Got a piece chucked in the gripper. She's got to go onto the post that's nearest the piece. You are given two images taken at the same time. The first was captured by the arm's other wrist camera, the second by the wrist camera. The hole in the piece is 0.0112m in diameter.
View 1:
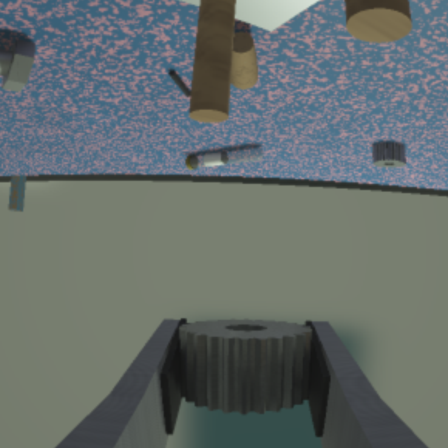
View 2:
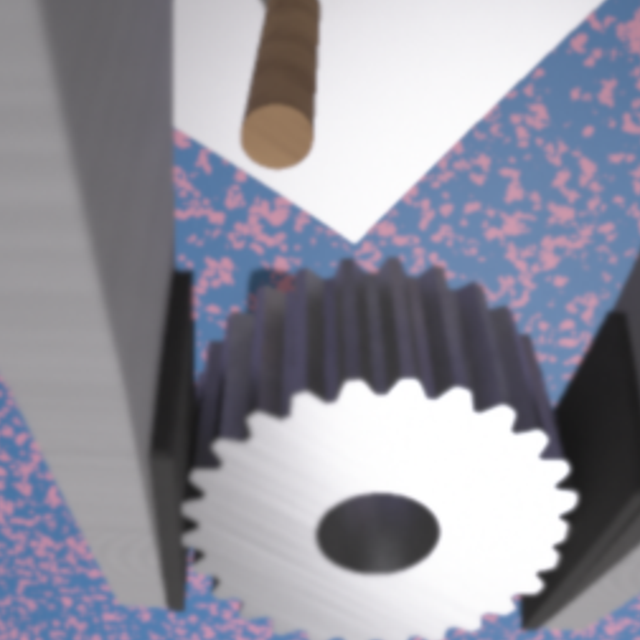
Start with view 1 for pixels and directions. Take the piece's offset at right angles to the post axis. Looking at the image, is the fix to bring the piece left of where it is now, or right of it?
The fix is to bring it left.

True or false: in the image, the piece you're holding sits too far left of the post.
False
